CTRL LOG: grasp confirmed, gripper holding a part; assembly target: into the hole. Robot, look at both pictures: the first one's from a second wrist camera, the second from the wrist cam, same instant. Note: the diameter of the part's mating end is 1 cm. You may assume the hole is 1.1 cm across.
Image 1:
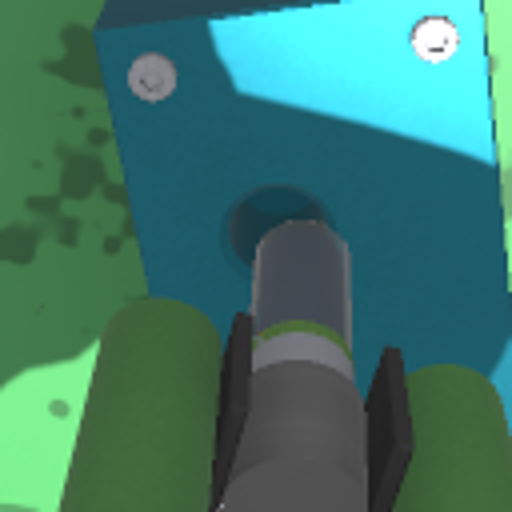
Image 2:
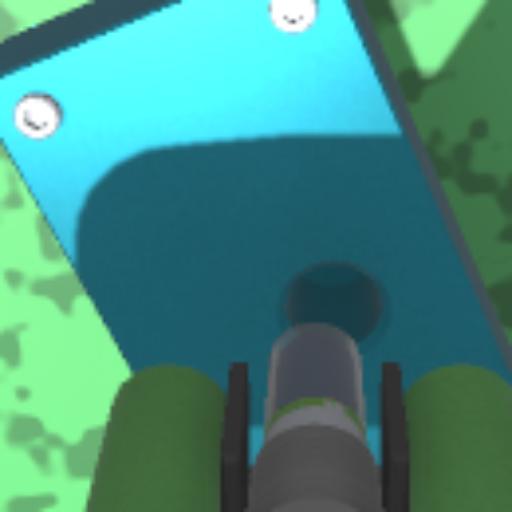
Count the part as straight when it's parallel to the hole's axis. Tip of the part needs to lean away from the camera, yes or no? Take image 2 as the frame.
No
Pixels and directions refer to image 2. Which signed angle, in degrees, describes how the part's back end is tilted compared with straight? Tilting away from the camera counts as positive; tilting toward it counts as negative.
-6°
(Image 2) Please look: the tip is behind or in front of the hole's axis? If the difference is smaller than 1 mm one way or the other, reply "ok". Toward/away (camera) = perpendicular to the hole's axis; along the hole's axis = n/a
behind
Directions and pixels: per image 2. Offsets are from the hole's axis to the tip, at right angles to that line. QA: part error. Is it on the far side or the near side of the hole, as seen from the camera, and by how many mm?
Far side, 2 mm
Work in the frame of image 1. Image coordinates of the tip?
x=302, y=255
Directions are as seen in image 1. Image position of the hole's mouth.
x=278, y=237
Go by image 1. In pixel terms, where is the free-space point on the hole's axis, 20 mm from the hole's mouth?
x=276, y=334
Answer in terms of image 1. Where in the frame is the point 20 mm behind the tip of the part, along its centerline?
x=298, y=377
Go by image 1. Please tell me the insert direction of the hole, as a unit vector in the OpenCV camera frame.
[0.00, -0.39, 0.92]
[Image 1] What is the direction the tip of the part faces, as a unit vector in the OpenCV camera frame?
[0.02, -0.47, 0.88]
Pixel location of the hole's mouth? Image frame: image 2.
x=334, y=312
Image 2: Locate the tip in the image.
x=315, y=360
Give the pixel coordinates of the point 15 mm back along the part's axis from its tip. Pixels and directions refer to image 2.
x=315, y=428
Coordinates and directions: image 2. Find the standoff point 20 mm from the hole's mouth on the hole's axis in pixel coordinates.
x=337, y=412
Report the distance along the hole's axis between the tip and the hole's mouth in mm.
7 mm
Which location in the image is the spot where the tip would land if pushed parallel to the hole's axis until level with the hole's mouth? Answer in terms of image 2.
x=315, y=328
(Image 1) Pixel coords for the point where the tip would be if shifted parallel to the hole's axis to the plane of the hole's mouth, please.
x=302, y=225
